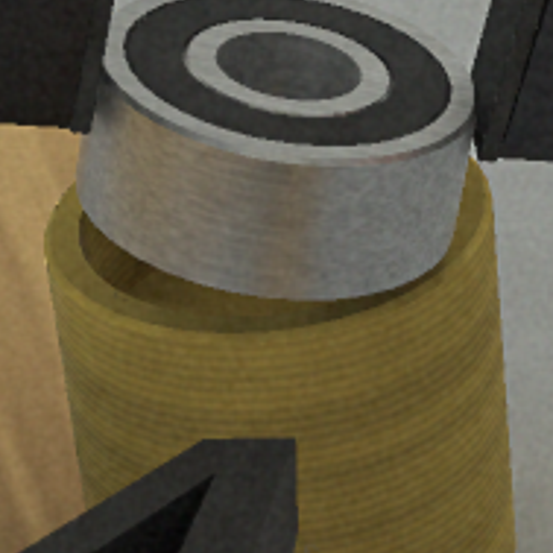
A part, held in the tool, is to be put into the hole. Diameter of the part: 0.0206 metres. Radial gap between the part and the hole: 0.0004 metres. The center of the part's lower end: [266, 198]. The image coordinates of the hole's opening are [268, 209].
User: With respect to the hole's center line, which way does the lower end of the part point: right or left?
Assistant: Left
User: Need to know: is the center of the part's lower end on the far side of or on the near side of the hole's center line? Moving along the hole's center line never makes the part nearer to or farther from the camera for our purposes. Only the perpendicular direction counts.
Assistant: Near side
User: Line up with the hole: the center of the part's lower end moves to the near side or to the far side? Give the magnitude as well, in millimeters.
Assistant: Far side, 4.8 mm
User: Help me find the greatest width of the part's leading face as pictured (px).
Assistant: 381 px
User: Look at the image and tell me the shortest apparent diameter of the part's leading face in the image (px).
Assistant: 184 px
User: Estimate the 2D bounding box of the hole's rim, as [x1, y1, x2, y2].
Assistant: [79, 115, 457, 316]
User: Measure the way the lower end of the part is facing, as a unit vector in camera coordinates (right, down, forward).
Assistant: [-0.19, 0.88, 0.43]
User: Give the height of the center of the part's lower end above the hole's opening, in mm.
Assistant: 3.6 mm
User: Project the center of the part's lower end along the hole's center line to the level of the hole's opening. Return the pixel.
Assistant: [273, 254]
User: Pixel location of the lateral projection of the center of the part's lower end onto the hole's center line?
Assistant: [262, 154]
